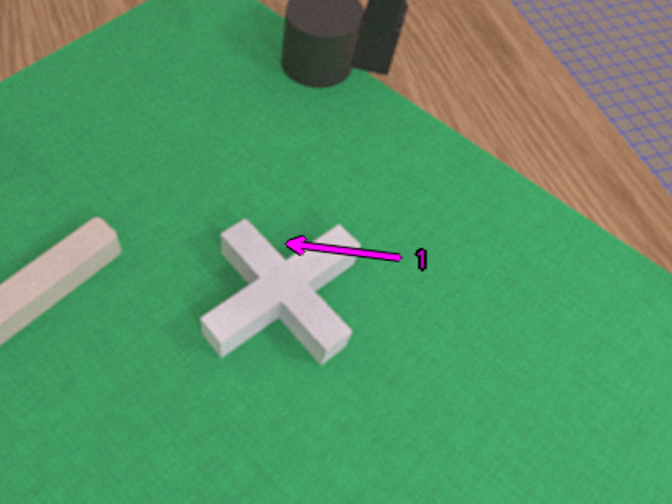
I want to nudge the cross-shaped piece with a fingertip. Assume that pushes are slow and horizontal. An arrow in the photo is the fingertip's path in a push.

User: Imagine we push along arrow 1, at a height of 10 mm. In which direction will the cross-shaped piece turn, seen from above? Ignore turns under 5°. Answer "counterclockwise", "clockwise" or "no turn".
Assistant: counterclockwise
